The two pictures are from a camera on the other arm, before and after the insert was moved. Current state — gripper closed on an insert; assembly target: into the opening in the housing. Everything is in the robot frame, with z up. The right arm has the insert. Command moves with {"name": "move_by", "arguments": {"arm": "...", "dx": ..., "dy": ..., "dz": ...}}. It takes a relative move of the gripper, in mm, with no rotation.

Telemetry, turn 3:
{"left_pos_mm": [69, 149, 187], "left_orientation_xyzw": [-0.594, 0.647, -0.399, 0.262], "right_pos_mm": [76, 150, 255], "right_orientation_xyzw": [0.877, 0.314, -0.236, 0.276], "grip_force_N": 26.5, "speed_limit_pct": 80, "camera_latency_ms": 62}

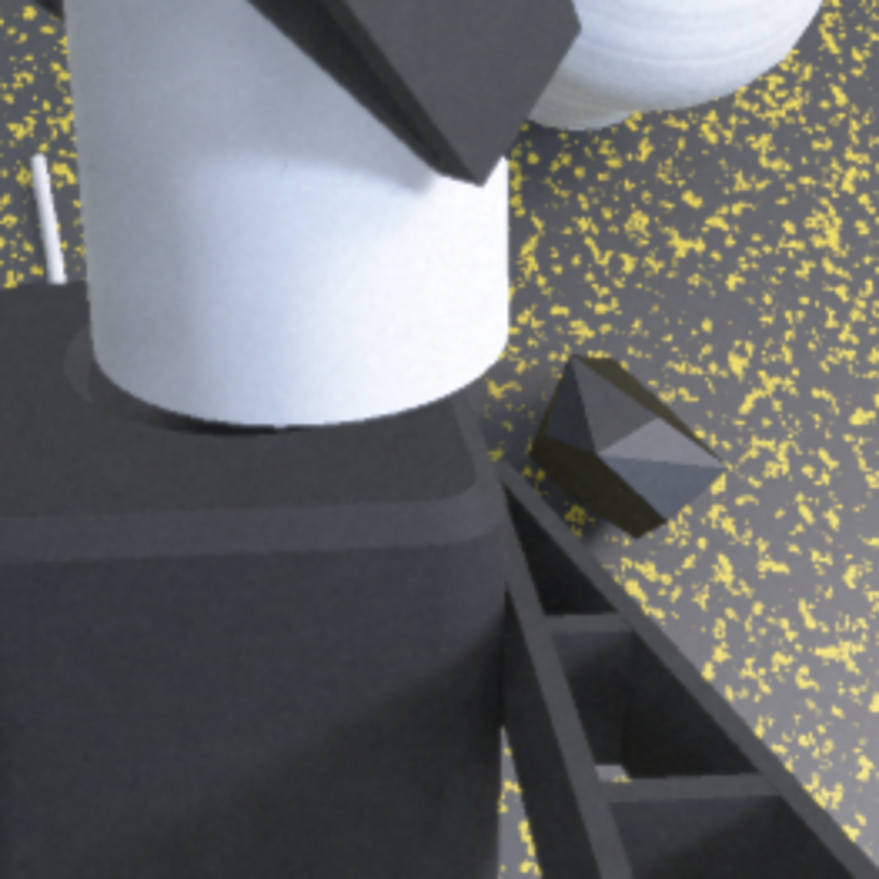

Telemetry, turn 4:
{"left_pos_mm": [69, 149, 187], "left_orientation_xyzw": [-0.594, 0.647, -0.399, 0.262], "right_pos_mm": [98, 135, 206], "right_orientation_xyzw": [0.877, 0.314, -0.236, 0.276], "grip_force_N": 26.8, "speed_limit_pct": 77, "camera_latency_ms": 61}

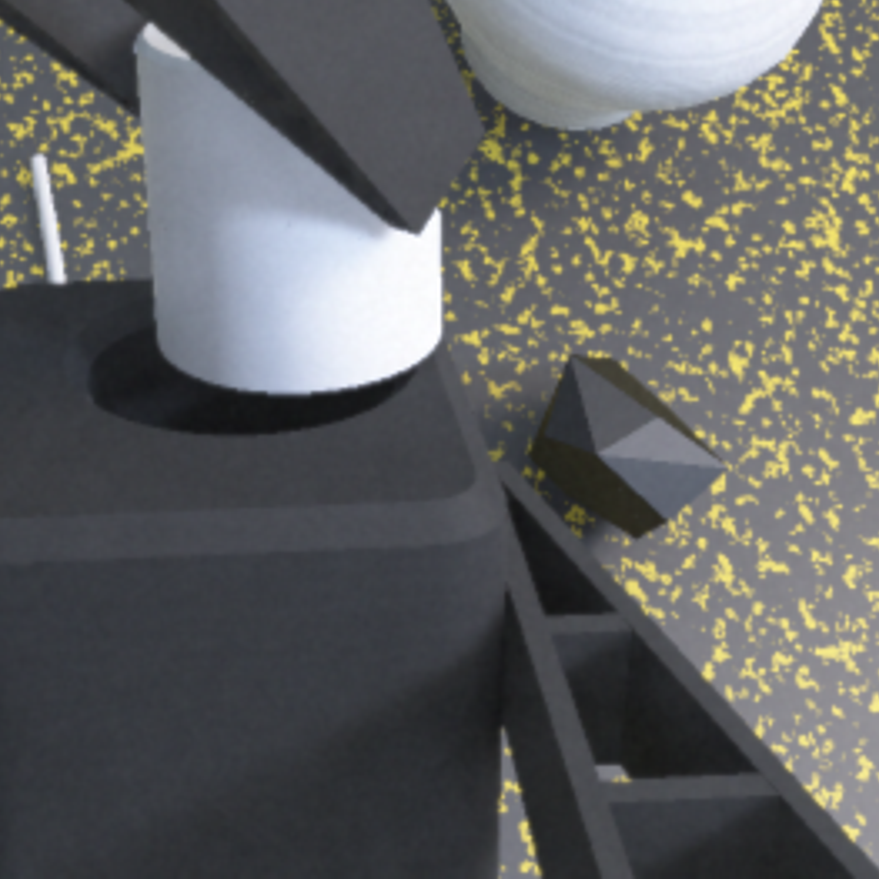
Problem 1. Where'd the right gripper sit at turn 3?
[76, 150, 255]
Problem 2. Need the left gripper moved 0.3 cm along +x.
{"name": "move_by", "arguments": {"arm": "left", "dx": 3, "dy": 0, "dz": 0}}
